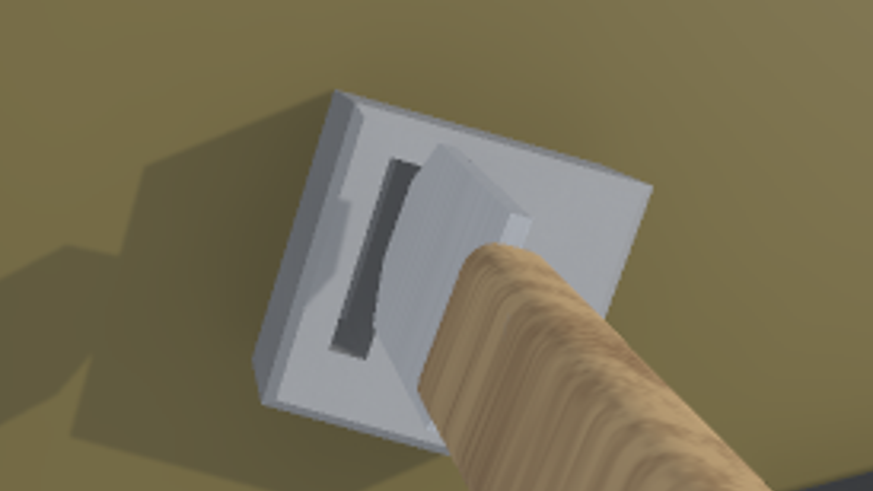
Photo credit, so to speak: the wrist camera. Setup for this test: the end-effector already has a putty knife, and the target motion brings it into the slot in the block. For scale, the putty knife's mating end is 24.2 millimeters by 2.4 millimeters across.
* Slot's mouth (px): [378, 260]
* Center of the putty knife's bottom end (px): [401, 221]
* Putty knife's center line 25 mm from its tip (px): [444, 281]
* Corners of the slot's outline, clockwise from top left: [390, 157], [429, 168], [366, 360], [328, 350]

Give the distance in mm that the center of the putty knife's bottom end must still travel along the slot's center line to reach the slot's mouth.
Unclear when looking along the axis: about 0 to 10 mm. A look from the side would settle it.
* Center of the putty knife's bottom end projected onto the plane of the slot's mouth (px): [394, 213]
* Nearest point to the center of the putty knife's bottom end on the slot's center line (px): [384, 269]

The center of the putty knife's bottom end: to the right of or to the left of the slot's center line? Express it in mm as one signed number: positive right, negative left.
+1.9

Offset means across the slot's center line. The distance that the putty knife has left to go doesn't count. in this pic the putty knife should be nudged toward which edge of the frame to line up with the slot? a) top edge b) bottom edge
b

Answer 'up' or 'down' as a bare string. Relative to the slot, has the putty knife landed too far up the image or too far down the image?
up

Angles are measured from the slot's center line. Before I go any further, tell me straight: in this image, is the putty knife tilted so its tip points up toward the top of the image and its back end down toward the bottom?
Yes

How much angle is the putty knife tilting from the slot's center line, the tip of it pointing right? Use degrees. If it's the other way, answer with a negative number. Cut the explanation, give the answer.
-2.5
